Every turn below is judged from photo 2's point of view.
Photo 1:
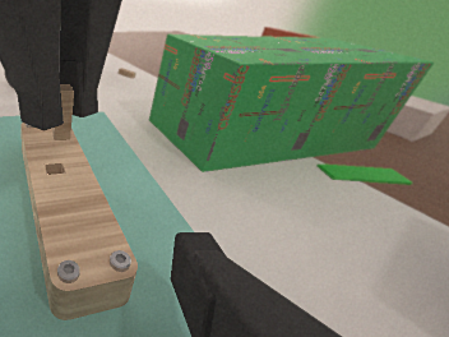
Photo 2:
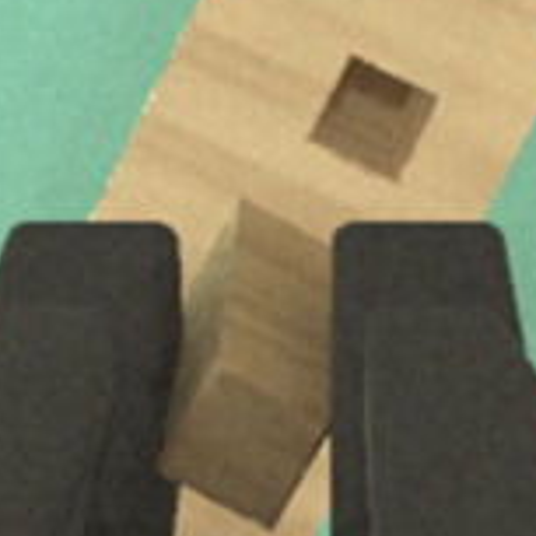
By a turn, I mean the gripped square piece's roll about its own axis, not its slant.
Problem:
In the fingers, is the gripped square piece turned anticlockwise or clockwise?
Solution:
Clockwise
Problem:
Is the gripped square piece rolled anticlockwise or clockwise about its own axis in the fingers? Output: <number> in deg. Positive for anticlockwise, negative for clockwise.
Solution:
-30
